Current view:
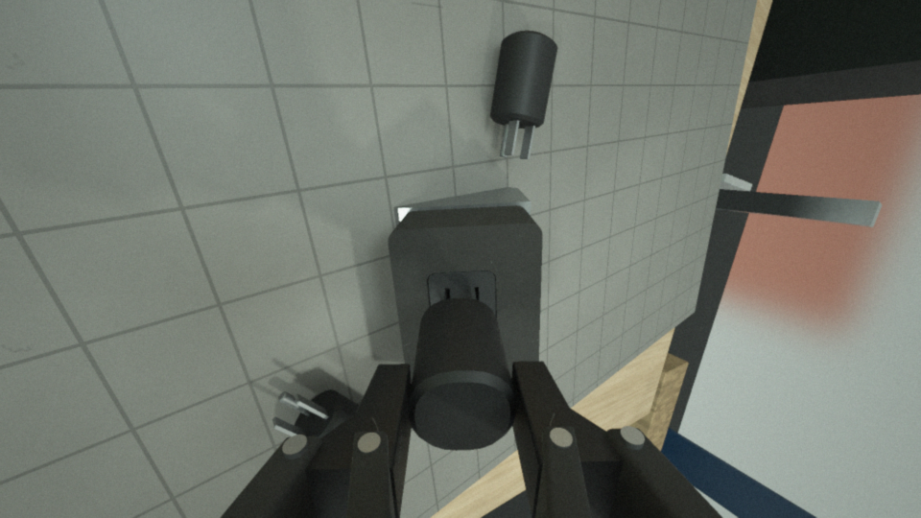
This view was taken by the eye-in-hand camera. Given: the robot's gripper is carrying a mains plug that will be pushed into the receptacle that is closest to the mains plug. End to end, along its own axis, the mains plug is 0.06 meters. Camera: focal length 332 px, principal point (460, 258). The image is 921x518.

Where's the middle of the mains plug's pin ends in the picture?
(457, 303)

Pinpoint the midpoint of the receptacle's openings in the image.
(462, 305)

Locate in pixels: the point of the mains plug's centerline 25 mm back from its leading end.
(459, 338)

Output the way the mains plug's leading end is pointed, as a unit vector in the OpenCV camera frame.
[-0.03, -0.39, 0.92]

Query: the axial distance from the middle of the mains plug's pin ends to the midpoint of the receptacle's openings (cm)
0.23

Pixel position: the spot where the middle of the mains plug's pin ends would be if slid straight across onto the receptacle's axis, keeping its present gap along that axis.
(462, 307)

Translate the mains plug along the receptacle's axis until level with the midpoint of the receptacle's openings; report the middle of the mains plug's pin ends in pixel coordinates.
(457, 301)

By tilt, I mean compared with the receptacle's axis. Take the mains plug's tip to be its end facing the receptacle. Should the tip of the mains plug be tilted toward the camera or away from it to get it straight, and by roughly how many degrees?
Away from the camera, 2°

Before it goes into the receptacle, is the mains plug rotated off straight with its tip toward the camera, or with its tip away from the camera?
It's rotated with its tip toward the camera.

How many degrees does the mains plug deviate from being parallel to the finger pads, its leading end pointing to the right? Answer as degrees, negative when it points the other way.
0

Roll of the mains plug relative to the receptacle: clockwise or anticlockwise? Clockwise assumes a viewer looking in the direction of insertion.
Clockwise

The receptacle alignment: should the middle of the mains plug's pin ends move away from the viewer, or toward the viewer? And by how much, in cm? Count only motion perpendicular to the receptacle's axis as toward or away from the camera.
0.19 cm away

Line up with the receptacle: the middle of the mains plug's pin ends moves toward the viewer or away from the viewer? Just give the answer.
Away
